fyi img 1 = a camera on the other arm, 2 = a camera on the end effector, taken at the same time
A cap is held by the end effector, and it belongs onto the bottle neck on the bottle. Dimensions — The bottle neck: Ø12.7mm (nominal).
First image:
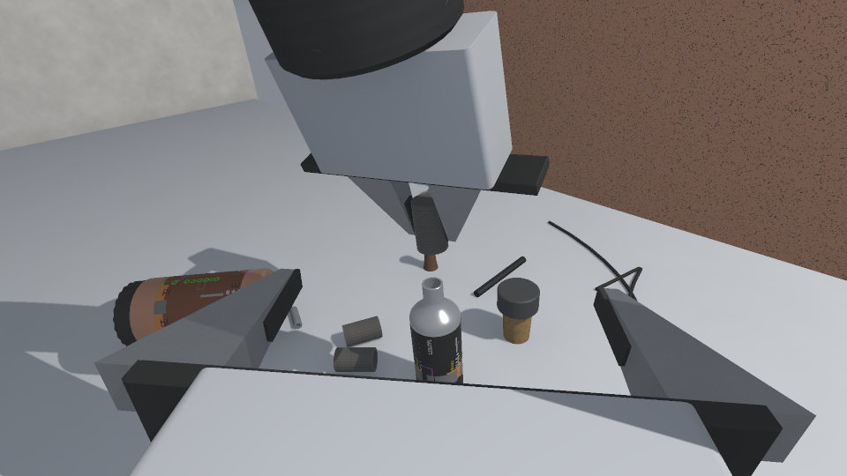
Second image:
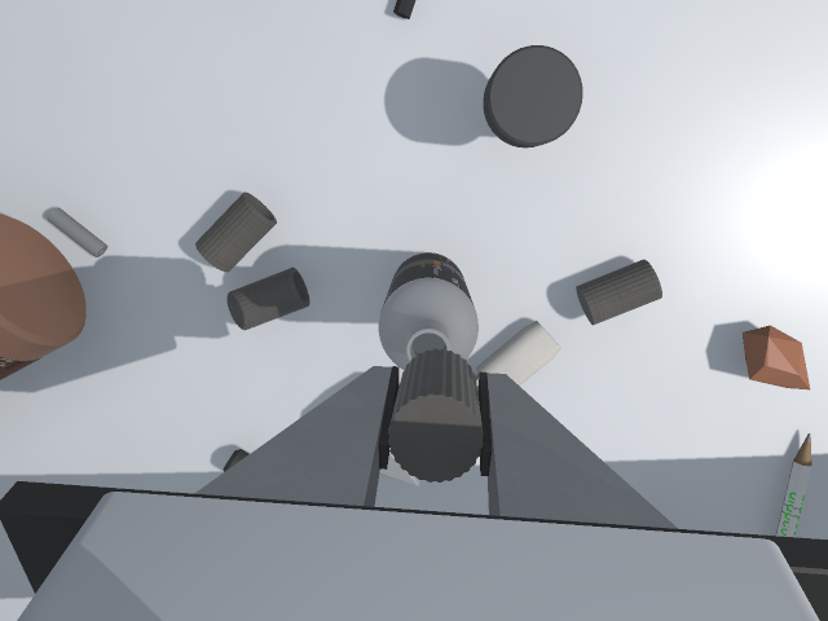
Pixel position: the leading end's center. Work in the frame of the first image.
[432, 246]
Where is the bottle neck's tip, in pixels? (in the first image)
[432, 283]
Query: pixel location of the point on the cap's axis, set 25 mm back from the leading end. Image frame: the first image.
[428, 207]
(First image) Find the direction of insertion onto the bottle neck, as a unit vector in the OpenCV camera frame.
[0.07, 0.87, 0.50]
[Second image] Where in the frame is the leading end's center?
[438, 384]
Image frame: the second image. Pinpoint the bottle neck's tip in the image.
[428, 350]
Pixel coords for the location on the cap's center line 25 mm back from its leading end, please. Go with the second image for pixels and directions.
[436, 429]
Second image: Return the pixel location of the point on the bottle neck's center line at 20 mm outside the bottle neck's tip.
[428, 373]
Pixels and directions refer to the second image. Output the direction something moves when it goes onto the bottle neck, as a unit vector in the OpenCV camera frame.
[0.02, -0.22, 0.98]
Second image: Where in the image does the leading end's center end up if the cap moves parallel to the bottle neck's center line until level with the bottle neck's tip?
[436, 352]
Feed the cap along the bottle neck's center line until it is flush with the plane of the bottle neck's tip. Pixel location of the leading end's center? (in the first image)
[435, 284]
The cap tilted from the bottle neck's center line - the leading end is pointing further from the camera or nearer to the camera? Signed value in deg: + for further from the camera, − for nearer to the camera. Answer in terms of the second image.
0
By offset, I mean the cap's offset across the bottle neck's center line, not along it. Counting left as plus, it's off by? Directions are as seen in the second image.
-2.3 mm
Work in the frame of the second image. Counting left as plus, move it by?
2.3 mm
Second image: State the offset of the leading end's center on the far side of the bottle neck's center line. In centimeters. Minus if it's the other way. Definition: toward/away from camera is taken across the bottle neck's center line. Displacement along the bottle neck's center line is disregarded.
0.07
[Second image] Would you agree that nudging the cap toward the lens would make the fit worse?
No
